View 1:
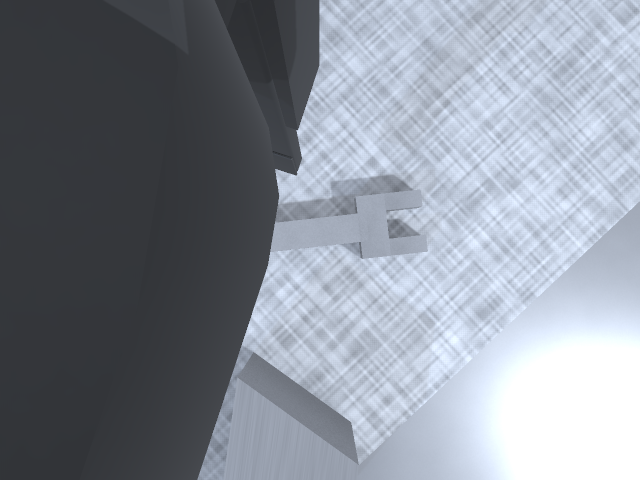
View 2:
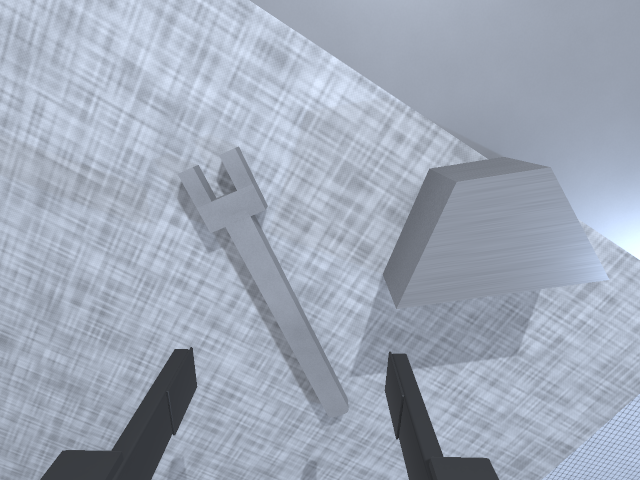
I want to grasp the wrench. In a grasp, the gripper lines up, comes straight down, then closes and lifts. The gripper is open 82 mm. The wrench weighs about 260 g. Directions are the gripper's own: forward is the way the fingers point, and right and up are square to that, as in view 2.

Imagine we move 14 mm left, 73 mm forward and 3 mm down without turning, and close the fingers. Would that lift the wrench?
Yes.
